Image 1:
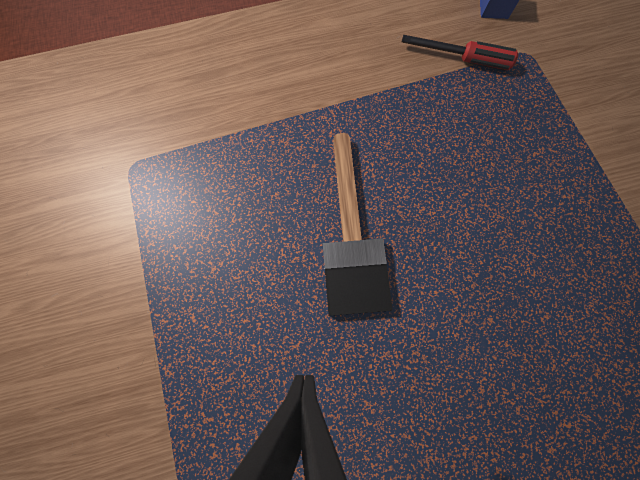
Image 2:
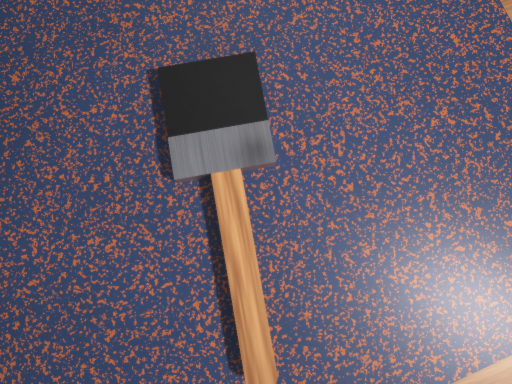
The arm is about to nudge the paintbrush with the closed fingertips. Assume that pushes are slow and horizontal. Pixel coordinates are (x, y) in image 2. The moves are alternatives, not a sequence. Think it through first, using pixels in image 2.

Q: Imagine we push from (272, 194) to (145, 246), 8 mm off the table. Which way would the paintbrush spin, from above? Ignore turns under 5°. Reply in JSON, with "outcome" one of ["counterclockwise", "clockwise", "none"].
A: Center of mass: (226, 173)
Looking along the push, its line passes 23 mm left of the center of mass.
Pushing on the left turns it clockwise.
Answer: {"outcome": "clockwise"}

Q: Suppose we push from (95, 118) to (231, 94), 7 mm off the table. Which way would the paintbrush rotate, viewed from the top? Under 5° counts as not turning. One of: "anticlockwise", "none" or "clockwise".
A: Center of mass: (226, 173)
Looking along the push, its line passes 49 mm left of the center of mass.
Pushing on the left turns it clockwise.
Answer: clockwise

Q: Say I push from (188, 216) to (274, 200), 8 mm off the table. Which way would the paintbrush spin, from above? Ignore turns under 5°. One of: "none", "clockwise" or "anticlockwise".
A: Center of mass: (226, 173)
Looking along the push, its line passes 22 mm right of the center of mass.
Pushing on the right turns it counterclockwise.
Answer: anticlockwise

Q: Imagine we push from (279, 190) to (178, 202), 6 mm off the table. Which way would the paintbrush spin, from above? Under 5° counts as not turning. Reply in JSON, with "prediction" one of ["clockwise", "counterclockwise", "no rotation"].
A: Center of mass: (226, 173)
Looking along the push, its line passes 14 mm left of the center of mass.
Pushing on the left turns it clockwise.
Answer: {"prediction": "clockwise"}

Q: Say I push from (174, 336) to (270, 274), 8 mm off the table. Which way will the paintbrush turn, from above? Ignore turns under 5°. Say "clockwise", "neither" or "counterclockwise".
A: Center of mass: (226, 173)
Looking along the push, its line passes 65 mm right of the center of mass.
Pushing on the right turns it counterclockwise.
Answer: counterclockwise

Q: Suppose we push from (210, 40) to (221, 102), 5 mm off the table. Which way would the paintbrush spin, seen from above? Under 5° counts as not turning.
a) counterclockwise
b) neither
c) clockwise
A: Center of mass: (226, 173)
Looking along the push, its line passes 4 mm left of the center of mass.
That leaves almost no lever to turn it.
Answer: b
